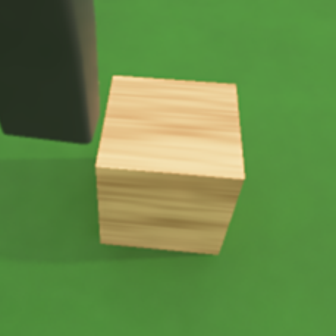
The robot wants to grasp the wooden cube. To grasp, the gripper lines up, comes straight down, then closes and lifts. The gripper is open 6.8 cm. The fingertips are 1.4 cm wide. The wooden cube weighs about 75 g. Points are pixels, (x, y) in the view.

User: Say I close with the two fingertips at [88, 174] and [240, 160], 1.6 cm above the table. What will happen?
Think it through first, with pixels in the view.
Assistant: Way in: clear.
The fingers overlap it by 3.4 cm from their tips.
Width at the pads: 5.4 cm
Once gripped, the pads press on it about 15° from head-on.
Weight: about 75 g
Center of mass: [166, 166], 0.7 cm horizontally from the middle of where it's gripped
The pads can hold that.
Answer: It's held firmly, and lifts cleanly.
